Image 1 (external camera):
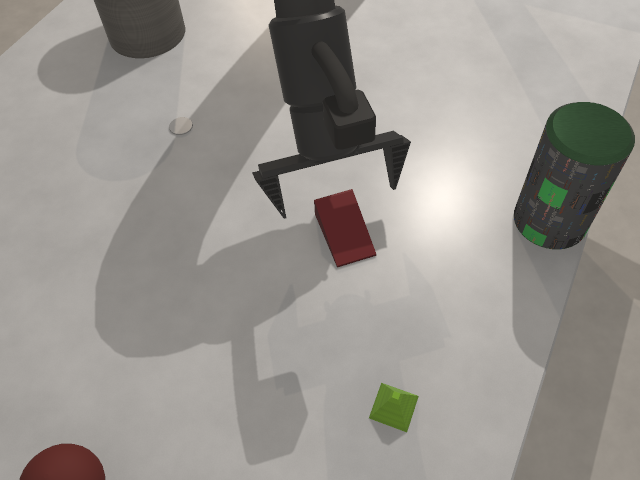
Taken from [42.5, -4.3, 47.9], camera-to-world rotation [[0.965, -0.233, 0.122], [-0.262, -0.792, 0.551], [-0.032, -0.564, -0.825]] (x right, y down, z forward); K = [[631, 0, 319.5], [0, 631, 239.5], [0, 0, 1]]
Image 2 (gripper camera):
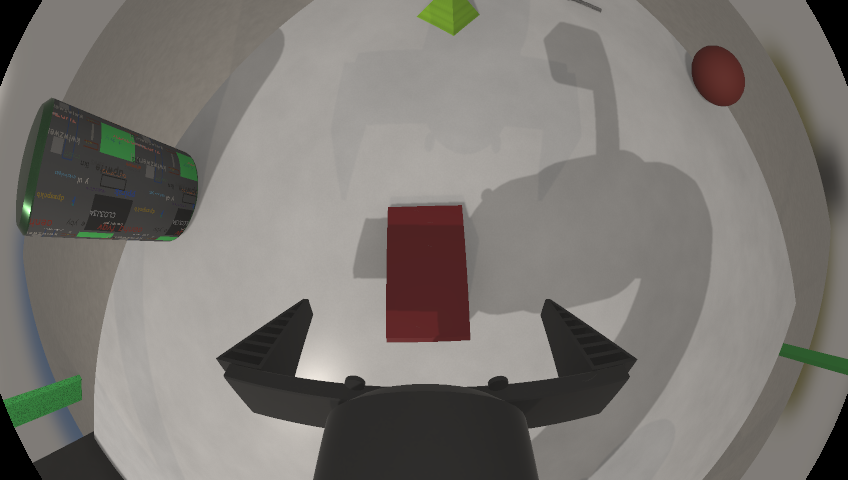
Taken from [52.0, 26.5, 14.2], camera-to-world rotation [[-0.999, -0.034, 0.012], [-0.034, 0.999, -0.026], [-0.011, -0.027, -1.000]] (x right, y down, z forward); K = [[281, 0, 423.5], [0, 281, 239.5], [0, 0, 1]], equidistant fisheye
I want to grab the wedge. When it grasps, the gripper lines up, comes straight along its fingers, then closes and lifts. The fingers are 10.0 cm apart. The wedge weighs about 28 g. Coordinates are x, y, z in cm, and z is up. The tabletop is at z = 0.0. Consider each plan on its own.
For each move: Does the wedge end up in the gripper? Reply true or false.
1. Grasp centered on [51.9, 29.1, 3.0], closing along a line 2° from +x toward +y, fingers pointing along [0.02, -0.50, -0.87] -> false
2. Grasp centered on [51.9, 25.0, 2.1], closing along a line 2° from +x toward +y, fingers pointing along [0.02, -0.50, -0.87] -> false
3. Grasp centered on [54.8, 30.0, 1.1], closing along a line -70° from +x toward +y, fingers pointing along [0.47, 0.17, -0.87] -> false
